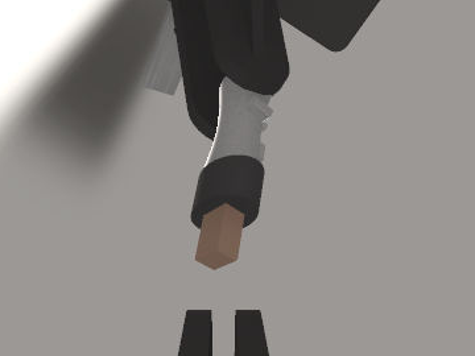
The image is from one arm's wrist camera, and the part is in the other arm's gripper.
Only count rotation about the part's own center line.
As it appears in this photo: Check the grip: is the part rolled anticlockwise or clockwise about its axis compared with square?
clockwise

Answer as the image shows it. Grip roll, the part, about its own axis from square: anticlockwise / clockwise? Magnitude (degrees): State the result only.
17 deg clockwise

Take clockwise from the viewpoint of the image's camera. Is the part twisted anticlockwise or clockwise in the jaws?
clockwise
